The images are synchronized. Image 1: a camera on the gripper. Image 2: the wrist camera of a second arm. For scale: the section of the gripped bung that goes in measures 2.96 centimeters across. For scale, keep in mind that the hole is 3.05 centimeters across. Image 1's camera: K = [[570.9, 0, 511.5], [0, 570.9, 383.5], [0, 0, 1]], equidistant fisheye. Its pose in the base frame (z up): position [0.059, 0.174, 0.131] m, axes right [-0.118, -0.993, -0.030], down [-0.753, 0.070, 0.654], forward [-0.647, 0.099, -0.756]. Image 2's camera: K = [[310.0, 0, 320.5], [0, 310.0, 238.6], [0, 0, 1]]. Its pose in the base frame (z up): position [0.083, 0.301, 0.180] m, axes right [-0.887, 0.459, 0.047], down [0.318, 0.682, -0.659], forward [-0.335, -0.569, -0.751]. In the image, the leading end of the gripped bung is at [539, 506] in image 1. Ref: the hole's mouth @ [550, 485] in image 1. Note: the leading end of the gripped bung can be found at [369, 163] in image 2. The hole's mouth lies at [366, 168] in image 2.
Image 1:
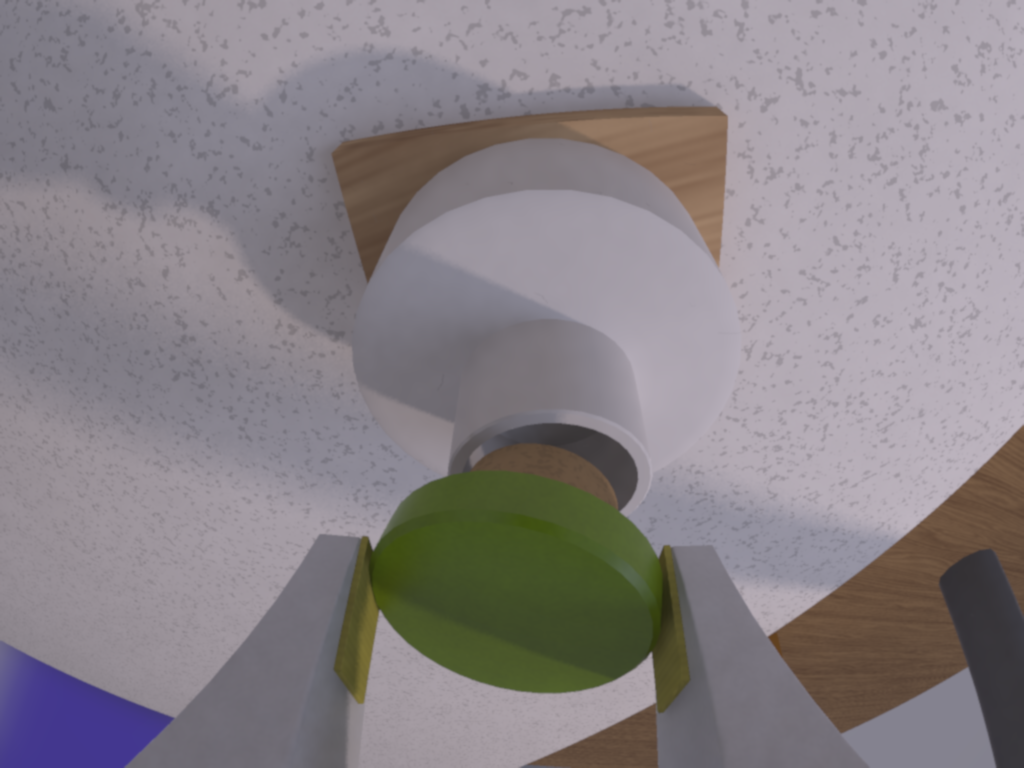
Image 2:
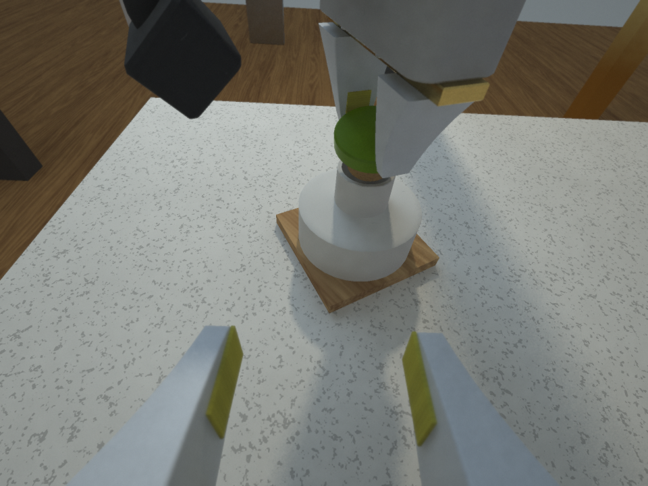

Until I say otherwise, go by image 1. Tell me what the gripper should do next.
Tilt the gripped bung's back end 10° right and 10° away from the camera, pivoting on its leading end. Move the gripped bung 1.8 mm right. Then guide it straight in.
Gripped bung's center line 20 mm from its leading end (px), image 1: [514, 599]
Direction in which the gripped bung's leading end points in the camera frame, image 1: [0.22, -0.51, 0.83]
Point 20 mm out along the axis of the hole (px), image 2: [372, 138]
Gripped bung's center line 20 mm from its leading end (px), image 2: [372, 138]
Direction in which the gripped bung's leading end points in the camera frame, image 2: [0.04, 0.46, 0.88]
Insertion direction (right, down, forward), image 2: [-0.05, 0.66, 0.75]
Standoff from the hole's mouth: 4.5 mm
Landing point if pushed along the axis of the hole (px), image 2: [368, 170]
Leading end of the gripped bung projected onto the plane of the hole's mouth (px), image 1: [539, 485]
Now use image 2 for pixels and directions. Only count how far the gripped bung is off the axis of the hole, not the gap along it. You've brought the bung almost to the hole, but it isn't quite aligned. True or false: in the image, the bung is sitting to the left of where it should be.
False
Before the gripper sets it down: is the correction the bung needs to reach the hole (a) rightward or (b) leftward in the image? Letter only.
b
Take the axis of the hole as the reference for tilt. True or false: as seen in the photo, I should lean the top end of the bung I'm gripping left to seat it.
False
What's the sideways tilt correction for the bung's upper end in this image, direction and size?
Right, 2°
